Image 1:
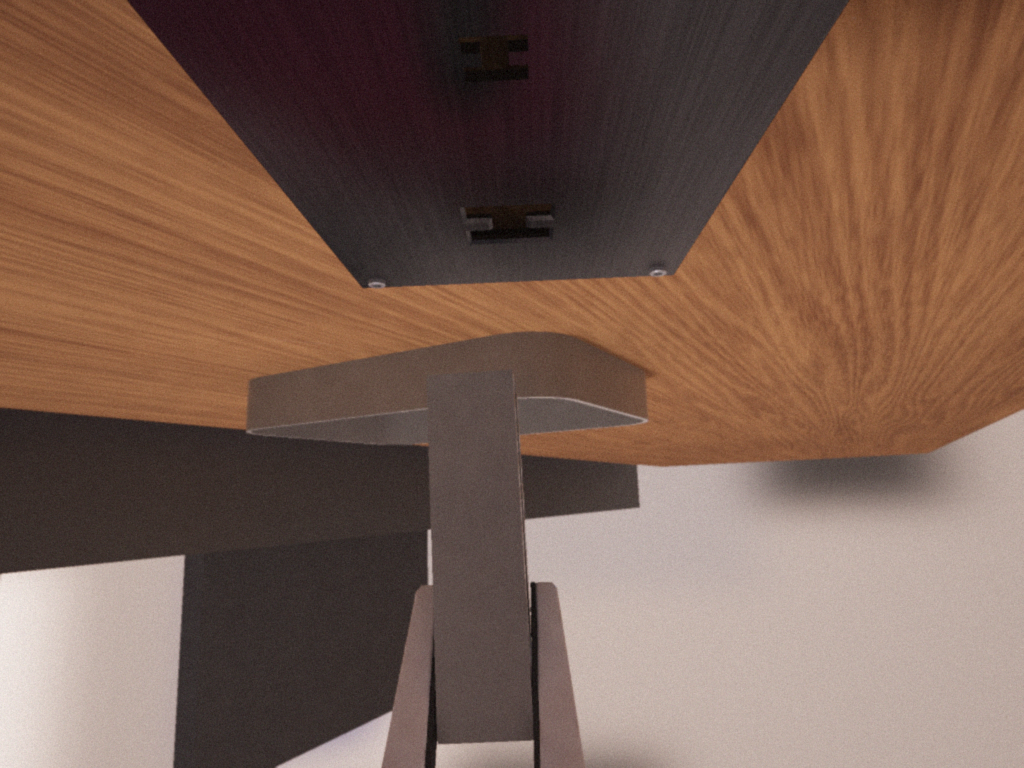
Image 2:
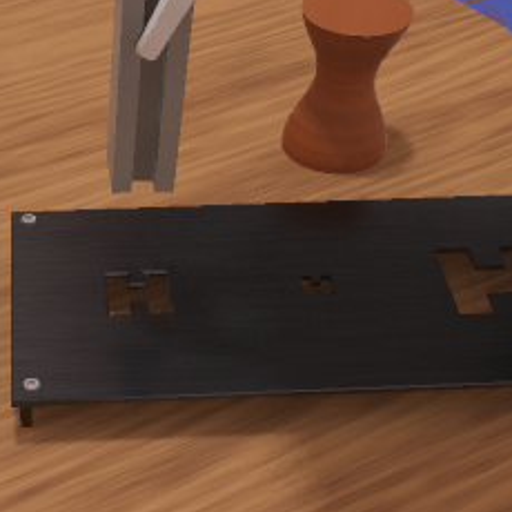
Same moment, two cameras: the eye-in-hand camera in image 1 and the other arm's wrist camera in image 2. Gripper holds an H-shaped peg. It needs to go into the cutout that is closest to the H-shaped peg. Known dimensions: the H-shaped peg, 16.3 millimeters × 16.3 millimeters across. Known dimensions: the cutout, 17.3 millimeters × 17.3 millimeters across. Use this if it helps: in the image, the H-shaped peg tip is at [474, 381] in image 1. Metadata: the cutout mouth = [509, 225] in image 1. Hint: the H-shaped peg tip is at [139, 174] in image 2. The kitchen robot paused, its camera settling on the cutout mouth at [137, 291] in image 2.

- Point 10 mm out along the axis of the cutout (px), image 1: [510, 270]
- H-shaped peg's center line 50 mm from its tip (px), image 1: [486, 646]
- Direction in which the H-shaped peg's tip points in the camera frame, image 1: [-0.06, -0.98, 0.21]
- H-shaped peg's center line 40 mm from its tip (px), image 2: [150, 30]
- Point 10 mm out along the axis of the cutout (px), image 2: [138, 263]
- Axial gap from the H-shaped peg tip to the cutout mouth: 33 mm
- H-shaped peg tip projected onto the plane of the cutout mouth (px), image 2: [136, 273]
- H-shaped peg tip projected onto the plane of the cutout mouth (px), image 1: [470, 226]

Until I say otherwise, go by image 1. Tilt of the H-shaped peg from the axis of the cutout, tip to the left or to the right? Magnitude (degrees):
Left, 1 degree

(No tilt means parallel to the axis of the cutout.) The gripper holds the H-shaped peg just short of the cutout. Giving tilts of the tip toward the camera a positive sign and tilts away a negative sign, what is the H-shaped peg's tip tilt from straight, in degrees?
-2°

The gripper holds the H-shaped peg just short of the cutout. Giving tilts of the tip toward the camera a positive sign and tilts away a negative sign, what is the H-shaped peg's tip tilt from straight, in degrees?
-2°

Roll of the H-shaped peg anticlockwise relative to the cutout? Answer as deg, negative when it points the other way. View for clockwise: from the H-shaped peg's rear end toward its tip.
2

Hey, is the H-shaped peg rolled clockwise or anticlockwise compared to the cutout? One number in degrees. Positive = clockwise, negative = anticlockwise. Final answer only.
-2
